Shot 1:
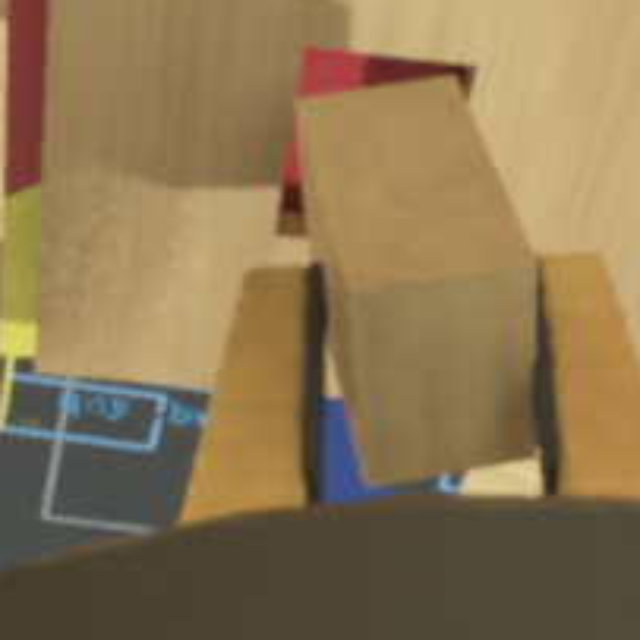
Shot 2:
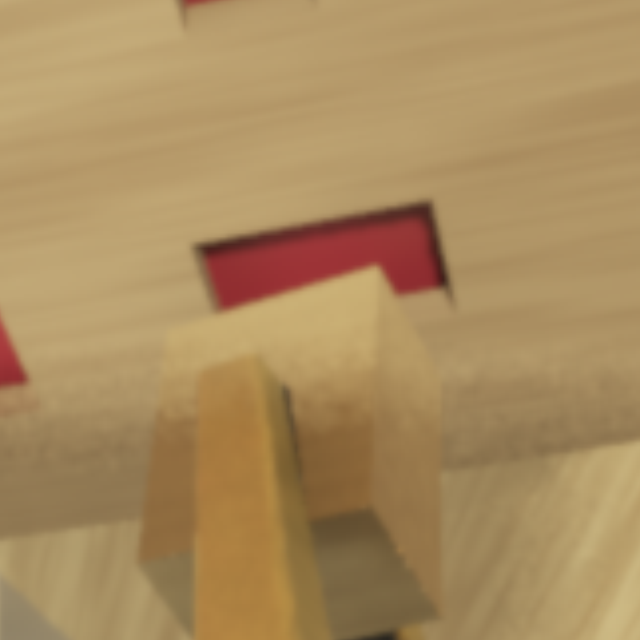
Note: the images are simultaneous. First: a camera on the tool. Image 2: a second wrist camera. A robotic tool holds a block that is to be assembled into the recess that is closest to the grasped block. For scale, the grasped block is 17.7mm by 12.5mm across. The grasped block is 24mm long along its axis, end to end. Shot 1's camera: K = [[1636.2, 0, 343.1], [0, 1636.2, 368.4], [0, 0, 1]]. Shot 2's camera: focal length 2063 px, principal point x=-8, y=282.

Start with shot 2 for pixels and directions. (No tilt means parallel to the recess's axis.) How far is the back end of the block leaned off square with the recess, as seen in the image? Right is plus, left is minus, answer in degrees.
-6°

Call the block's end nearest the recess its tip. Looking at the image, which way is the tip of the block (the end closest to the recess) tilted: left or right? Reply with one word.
right

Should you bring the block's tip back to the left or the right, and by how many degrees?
The left, 6°

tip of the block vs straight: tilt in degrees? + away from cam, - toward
+5°

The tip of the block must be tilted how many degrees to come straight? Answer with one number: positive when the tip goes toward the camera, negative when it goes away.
+5°

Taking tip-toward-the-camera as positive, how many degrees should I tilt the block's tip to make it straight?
5 degrees

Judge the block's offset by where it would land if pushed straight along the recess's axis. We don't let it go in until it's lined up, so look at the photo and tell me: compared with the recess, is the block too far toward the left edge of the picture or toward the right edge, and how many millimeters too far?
Toward the left edge, 2 mm

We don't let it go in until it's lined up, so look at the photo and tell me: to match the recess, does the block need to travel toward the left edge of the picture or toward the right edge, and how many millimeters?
Toward the right edge, 2 mm

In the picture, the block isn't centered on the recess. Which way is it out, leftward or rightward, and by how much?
Leftward, 2 mm

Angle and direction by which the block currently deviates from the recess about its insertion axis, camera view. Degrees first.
13° counterclockwise

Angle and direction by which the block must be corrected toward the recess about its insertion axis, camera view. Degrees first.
13° clockwise

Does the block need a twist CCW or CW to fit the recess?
It needs a 13° twist CW.
